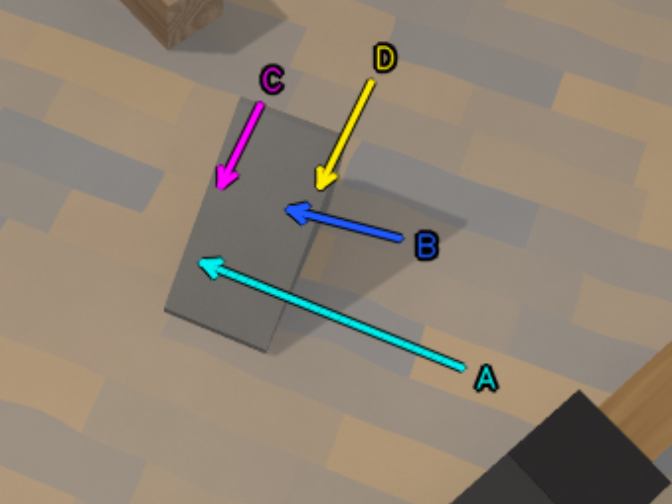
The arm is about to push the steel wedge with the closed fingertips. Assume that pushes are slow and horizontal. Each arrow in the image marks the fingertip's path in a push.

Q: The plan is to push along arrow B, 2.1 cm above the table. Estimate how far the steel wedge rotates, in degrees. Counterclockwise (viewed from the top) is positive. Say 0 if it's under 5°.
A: 0

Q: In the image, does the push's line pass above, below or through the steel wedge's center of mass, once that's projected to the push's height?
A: Through it

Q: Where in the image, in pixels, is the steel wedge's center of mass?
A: (261, 214)

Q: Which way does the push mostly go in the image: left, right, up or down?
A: left
